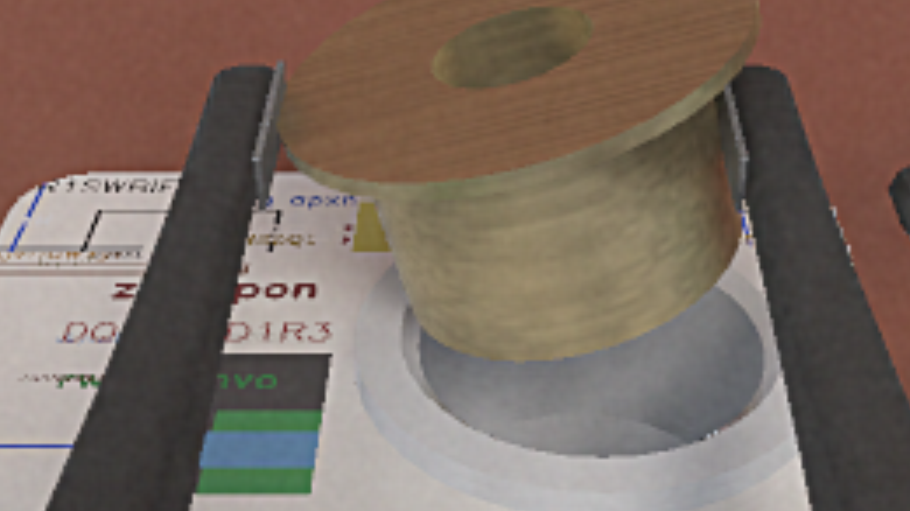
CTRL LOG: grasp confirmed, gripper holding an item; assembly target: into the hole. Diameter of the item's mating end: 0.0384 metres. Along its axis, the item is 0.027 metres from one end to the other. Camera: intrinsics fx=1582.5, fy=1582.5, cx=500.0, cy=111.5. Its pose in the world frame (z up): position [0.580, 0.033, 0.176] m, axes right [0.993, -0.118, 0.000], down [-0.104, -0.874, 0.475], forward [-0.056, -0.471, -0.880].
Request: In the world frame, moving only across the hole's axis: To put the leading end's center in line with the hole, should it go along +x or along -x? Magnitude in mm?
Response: +x, 2 mm

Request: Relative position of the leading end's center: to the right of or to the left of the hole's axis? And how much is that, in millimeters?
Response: Left, 2 mm

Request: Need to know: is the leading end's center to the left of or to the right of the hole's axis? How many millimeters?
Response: Left, 2 mm

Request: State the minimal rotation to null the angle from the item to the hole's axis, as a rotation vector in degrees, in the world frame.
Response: [0, 0, -15]

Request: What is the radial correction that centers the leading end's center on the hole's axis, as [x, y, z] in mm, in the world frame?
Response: [2.0, -0.2, 4.8]

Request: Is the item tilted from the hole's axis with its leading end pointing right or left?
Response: Right

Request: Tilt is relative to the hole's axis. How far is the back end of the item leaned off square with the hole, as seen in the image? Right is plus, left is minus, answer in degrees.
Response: -15°

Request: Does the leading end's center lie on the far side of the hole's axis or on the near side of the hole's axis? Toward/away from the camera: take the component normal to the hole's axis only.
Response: Far side

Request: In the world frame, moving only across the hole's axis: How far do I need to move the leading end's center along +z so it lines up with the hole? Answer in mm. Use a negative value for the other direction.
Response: +5
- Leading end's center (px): (573, 251)
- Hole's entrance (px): (591, 330)
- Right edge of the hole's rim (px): (765, 336)
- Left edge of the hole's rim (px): (419, 323)
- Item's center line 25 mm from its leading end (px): (515, 59)
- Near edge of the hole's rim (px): (589, 444)
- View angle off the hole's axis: 54°
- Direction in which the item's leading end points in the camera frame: [0.26, 0.85, 0.45]
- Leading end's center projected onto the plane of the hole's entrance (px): (571, 305)
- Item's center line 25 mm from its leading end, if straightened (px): (578, 52)
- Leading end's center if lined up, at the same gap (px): (593, 275)
